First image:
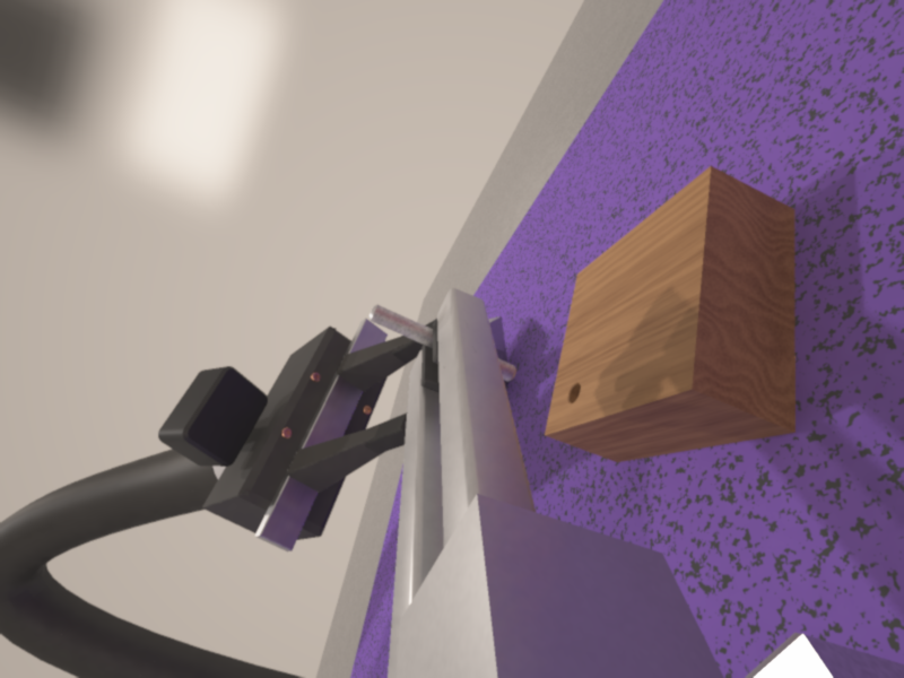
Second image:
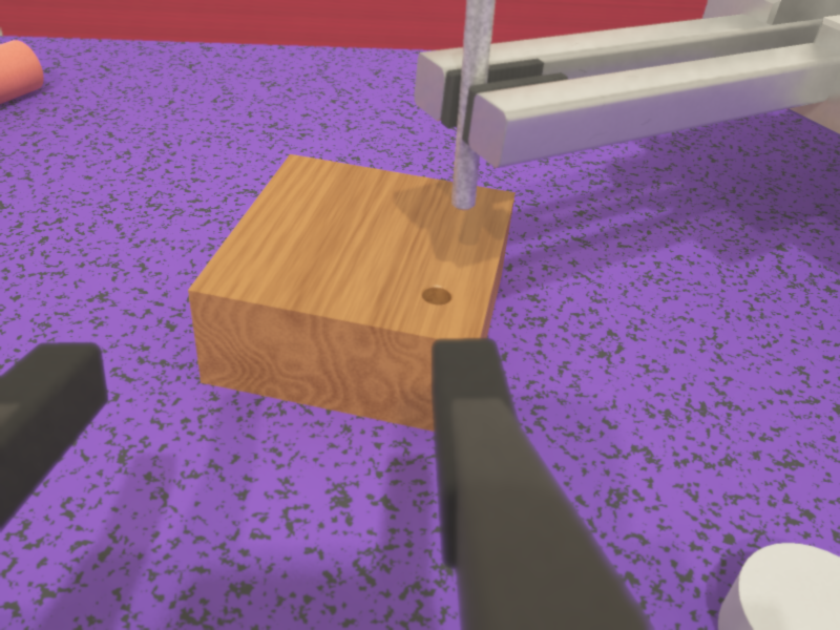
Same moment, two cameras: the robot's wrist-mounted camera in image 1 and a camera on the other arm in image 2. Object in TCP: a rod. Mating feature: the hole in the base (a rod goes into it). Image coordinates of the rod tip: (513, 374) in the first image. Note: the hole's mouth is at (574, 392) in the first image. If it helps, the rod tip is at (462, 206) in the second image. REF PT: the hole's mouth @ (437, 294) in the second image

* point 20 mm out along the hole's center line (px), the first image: (513, 368)
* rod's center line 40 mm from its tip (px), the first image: (381, 316)
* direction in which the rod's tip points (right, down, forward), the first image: [0.89, 0.40, 0.20]
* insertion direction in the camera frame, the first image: [0.91, 0.36, 0.19]
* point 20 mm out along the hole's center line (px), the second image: (445, 214)
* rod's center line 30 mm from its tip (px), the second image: (476, 56)
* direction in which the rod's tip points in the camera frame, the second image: [-0.04, 0.80, 0.60]
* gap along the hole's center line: 21 mm
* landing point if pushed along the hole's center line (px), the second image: (452, 289)
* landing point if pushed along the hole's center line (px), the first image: (577, 399)
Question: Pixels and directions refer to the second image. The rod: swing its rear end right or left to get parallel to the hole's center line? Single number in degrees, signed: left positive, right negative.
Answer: -2
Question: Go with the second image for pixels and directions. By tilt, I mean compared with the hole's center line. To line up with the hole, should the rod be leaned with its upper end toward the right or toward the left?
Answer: Its upper end should be leaned toward the right.
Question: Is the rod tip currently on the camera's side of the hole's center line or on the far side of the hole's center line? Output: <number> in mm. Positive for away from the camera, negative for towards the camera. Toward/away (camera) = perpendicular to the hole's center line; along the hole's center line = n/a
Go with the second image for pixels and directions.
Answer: 2
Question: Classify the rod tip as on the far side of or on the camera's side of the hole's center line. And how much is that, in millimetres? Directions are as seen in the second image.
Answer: far side, 2 mm
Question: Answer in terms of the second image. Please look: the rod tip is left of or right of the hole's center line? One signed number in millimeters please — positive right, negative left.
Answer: 3
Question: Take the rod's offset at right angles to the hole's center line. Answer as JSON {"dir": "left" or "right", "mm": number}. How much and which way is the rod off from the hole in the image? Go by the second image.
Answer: {"dir": "right", "mm": 3}
